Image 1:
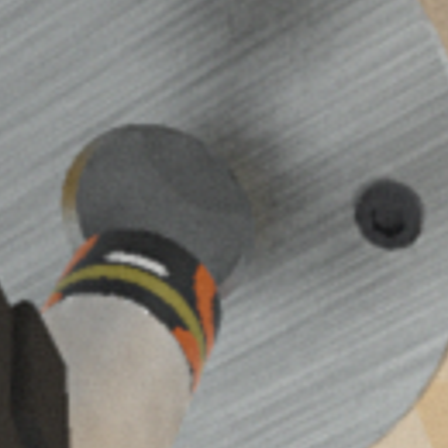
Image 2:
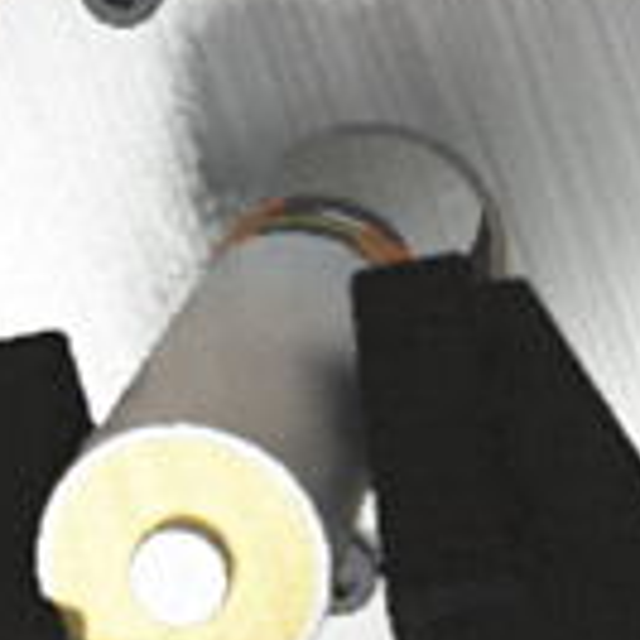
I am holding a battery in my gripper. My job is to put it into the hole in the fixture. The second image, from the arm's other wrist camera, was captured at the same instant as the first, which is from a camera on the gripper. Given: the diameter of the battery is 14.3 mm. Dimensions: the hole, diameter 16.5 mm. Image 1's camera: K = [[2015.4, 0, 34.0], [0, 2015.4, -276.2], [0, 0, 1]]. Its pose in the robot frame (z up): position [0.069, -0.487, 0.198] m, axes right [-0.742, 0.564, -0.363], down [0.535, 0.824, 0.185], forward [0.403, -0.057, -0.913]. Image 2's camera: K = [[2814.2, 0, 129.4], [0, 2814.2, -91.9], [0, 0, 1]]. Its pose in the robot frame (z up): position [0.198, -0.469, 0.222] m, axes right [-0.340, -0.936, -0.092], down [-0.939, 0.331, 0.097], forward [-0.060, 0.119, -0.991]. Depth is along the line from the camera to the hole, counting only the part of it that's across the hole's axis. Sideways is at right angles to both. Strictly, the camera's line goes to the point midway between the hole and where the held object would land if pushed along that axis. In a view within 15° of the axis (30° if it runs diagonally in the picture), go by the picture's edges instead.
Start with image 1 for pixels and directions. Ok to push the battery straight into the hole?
Not yet. Tilt the battery's rear end 5 degrees left and 3 degrees towards the camera, pivoting on its tip. Move the battery 3.1 mm left and 1.6 mm towards the camera. Then guide it straight in.
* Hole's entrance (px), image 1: (156, 220)
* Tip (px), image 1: (142, 299)
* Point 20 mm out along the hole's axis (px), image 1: (81, 319)
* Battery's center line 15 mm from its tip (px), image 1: (93, 399)
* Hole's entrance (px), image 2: (370, 257)
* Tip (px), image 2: (316, 300)
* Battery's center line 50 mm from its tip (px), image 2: (182, 570)
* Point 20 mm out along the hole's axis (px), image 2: (368, 329)
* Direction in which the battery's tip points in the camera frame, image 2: [0.19, -0.12, 0.97]
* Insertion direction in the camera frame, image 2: [0.09, -0.10, 0.99]
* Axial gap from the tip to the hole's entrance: 9.4 mm
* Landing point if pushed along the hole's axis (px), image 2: (320, 268)
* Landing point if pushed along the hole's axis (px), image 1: (174, 253)
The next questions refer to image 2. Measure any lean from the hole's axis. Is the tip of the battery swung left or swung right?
It's swung right.
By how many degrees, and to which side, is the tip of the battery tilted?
6° to the right
